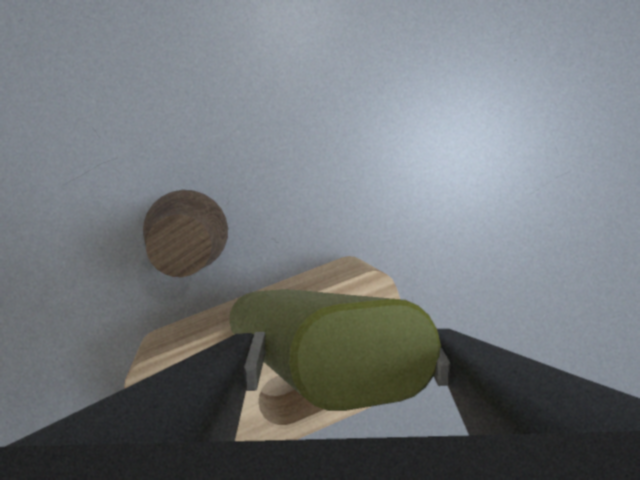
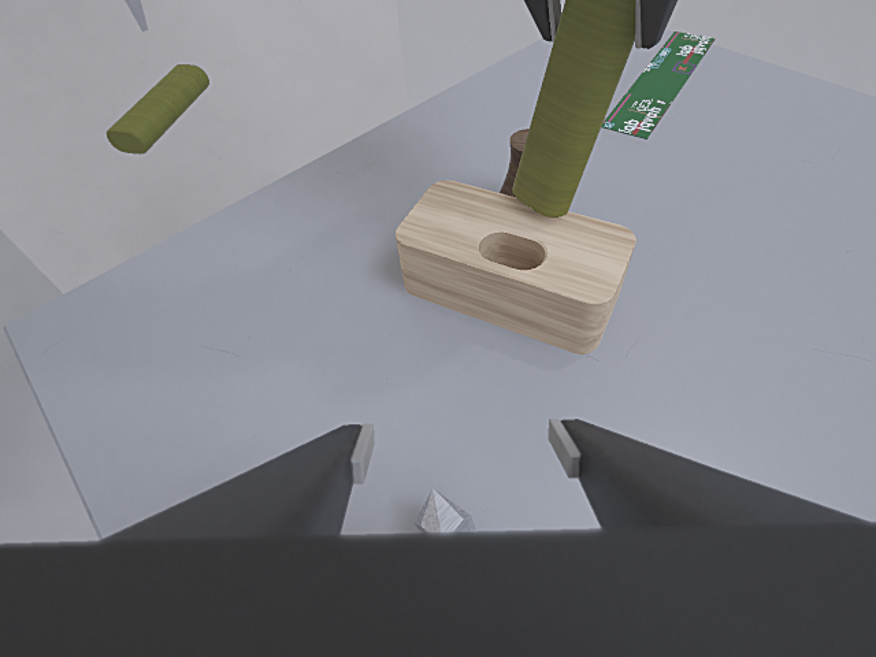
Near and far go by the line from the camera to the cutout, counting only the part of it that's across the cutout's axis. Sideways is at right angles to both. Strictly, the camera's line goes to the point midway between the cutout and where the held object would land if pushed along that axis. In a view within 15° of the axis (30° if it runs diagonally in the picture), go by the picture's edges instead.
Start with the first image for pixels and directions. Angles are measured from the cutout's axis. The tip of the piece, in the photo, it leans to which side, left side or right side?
left
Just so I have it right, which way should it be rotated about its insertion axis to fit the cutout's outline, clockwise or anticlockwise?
Anticlockwise
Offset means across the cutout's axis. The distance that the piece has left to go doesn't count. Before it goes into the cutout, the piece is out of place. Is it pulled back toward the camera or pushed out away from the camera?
Pulled back
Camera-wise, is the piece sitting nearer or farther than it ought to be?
nearer
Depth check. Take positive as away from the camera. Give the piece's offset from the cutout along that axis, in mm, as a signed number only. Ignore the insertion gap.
-34.0
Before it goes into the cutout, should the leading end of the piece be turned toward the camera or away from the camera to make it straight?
toward
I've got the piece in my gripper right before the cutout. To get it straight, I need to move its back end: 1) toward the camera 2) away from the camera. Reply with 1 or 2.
2
